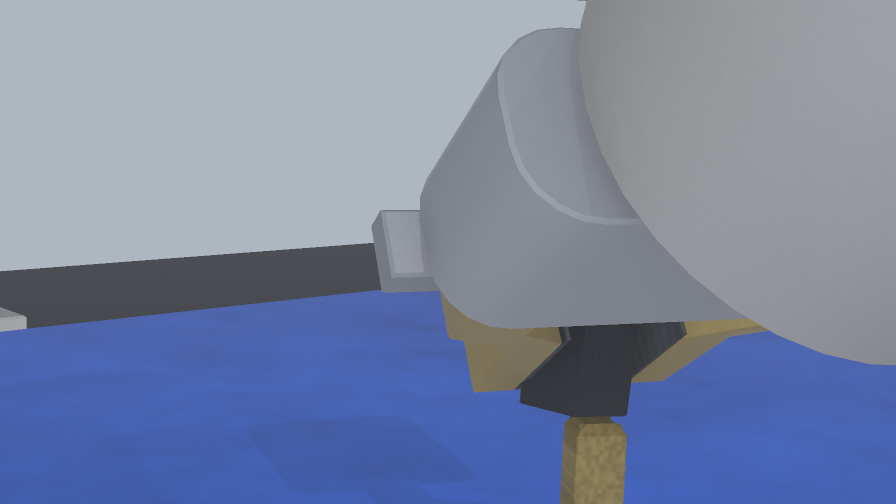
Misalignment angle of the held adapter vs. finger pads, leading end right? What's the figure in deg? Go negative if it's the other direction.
-5

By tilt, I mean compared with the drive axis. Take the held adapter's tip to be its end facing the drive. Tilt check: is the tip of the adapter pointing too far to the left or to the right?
left

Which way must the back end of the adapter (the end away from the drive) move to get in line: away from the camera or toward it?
Toward it

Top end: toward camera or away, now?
away

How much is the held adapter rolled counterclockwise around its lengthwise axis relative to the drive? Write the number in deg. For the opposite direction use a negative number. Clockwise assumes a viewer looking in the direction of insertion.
-14

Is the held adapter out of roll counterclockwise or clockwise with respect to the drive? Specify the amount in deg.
14° clockwise
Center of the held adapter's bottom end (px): (571, 403)
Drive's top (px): (595, 419)
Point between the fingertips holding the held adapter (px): (564, 356)
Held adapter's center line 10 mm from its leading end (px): (578, 349)
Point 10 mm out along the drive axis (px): (598, 365)
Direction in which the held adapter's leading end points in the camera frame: [-0.11, 0.99, 0.11]
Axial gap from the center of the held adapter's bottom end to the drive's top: 3 mm
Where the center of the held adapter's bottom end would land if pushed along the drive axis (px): (570, 419)
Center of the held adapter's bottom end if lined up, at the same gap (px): (596, 403)
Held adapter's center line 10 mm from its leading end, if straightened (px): (574, 349)
